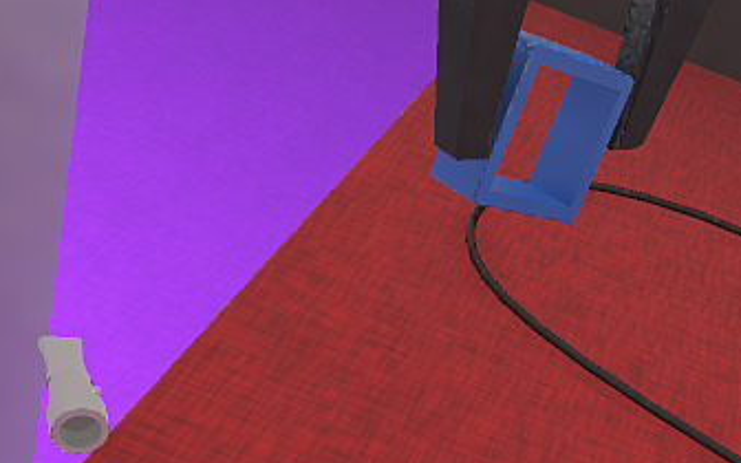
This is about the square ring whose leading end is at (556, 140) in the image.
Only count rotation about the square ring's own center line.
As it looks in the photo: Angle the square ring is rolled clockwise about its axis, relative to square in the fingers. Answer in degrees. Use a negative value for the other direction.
13

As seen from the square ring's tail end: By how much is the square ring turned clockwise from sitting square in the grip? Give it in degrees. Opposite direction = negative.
-13

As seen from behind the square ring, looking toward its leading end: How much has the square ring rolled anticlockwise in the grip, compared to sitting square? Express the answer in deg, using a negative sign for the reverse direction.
13
